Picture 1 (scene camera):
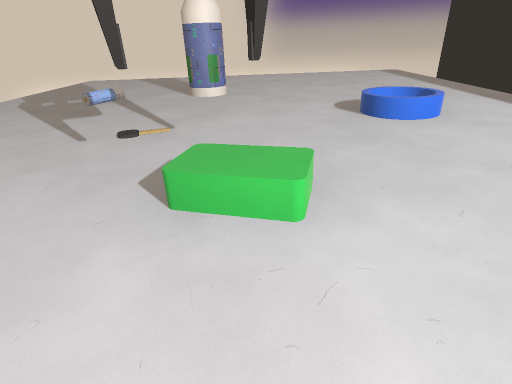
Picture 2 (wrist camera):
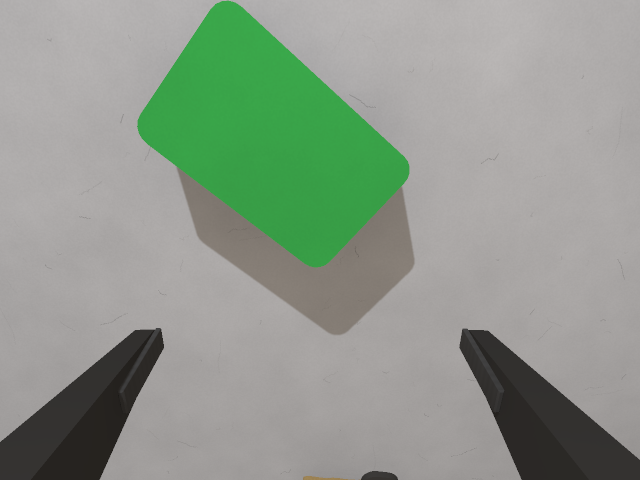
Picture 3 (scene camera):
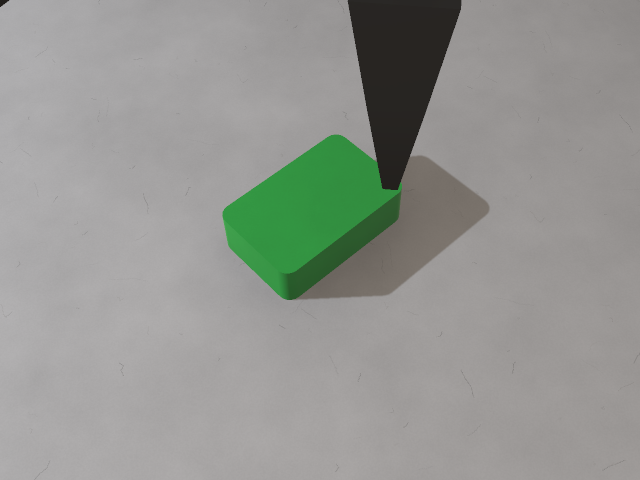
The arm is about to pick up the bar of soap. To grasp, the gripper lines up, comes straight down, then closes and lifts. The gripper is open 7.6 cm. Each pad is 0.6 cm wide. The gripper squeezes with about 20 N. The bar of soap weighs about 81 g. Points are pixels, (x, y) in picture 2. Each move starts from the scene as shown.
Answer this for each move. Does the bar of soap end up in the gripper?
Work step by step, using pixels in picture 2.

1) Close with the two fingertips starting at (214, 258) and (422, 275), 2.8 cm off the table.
Way in: clear.
Between the pads: nothing. They close 0.4 cm short of it.
Answer: No

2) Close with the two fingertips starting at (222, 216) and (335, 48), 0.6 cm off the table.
Way in: clear.
The fingers overlap it by 1.8 cm from their tips.
Width at the pads: 5.2 cm
Once gripped, the pads press on it about 5° from head-on.
Weight: about 81 g
Center of mass: (279, 144), 0.2 cm horizontally from the middle of where it's gripped
The pads can hold that.
Answer: Yes

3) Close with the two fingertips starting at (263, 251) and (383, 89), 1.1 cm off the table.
Way in: clear.
The fingers overlap it by 1.3 cm from their tips.
Width at the pads: 5.2 cm
Once gripped, the pads press on it about 5° from head-on.
Weight: about 81 g
Center of mass: (279, 144), 1.9 cm horizontally from the middle of where it's gripped
The pads can hold that.
Answer: Yes

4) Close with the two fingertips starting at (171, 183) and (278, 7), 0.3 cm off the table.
Way in: clear.
The fingers overlap it by 2.1 cm from their tips.
Width at the pads: 5.2 cm
Once gripped, the pads press on it head-on.
Weight: about 81 g
Center of mass: (279, 144), 2.6 cm horizontally from the middle of where it's gripped
The pads can hold that.
Answer: Yes

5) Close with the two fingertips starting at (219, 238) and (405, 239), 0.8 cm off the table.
Way in: clear.
The fingers overlap it by 1.6 cm from their tips.
They meet a corner or a slope.
That's too steep for friction to hold.
Answer: No

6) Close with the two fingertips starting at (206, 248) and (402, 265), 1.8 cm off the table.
Way in: clear.
The fingers overlap it by 0.6 cm from their tips.
They meet a corner or a slope.
That's too steep for friction to hold.
Answer: No

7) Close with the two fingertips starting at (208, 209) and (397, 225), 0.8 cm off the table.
Way in: clear.
The fingers overlap it by 1.6 cm from their tips.
They meet a corner or a slope.
That's too steep for friction to hold.
Answer: No

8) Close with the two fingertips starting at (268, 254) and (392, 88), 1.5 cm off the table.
Way in: clear.
The fingers overlap it by 0.9 cm from their tips.
Width at the pads: 5.2 cm
Once gripped, the pads press on it head-on.
Weight: about 81 g
Center of mass: (279, 144), 2.1 cm horizontally from the middle of where it's gripped
The pads can hold that.
Answer: Yes
